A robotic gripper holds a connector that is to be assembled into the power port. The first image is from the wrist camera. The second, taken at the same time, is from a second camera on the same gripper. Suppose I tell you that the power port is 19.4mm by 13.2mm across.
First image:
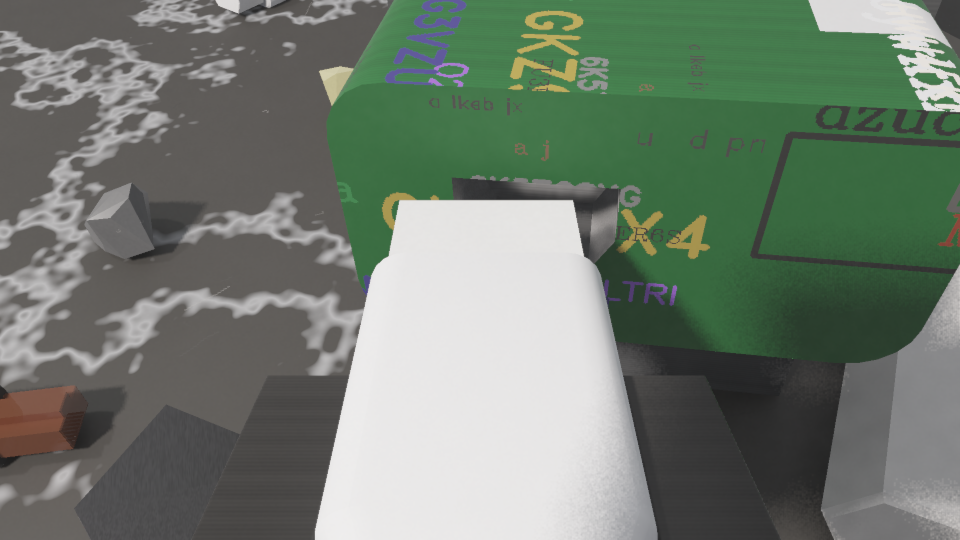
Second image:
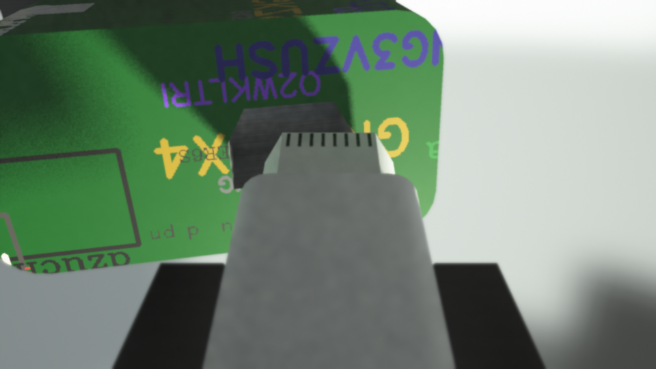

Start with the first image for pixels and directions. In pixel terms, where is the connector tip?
[486, 247]

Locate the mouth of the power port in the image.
[534, 227]

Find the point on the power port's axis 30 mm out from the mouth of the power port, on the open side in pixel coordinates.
[497, 439]

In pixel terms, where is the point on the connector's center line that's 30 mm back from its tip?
[486, 454]

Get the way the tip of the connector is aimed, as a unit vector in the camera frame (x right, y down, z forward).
[0.00, -0.58, 0.81]

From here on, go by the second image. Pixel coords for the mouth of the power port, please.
[291, 145]

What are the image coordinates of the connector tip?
[328, 168]

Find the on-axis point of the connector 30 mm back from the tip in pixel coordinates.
[328, 328]

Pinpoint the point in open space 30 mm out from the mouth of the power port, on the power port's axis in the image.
[319, 251]

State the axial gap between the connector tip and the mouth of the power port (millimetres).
6.1 mm

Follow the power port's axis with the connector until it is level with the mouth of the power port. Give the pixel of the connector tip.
[322, 152]

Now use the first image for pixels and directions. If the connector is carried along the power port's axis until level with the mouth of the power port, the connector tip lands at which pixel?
[494, 213]

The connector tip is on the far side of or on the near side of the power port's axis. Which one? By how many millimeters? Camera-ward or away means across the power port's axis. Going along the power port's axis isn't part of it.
near side, 0.9 mm

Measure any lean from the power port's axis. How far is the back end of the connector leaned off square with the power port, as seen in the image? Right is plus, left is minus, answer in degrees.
8°

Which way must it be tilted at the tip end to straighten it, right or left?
right

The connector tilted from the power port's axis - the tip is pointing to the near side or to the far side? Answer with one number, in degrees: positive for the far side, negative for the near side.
10

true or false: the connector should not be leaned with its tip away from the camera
true
